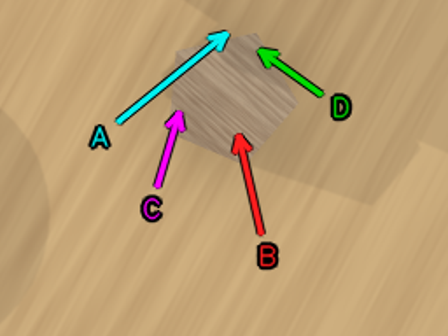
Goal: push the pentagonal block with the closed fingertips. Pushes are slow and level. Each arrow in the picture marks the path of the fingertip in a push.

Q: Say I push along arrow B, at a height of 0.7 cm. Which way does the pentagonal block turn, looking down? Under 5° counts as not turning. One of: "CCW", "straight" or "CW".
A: straight
